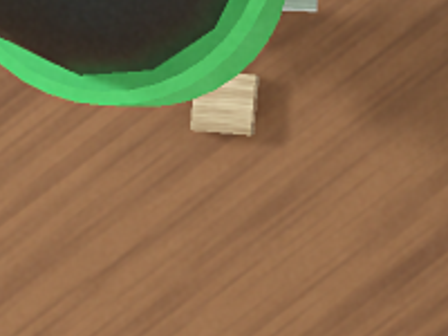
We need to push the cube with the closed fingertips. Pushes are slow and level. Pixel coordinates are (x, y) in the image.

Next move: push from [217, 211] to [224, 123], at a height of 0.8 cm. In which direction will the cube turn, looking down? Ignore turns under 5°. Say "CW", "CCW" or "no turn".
no turn
